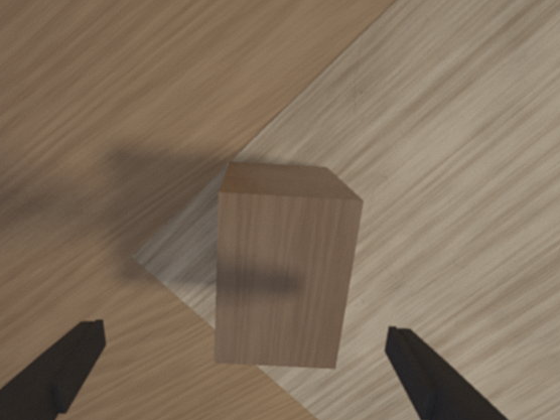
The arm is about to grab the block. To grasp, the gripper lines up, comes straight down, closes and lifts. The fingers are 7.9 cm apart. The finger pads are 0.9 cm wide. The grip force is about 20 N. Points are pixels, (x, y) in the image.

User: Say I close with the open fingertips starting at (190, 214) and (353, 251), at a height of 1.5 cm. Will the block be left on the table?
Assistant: No.
